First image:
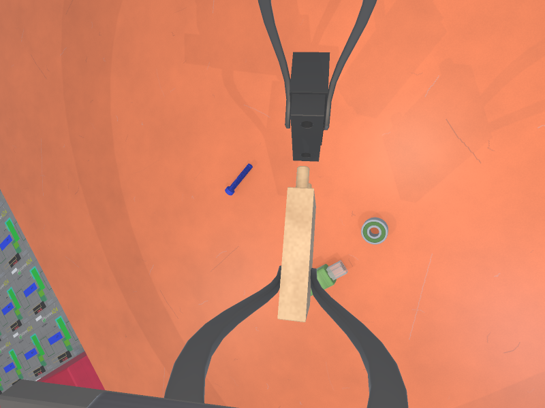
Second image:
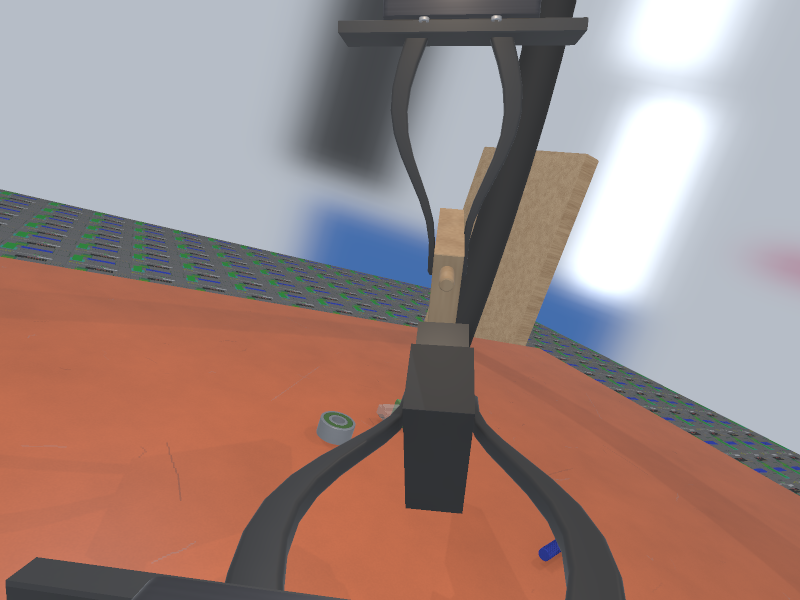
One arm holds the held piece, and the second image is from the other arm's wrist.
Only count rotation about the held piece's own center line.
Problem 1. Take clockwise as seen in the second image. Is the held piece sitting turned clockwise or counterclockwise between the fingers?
clockwise
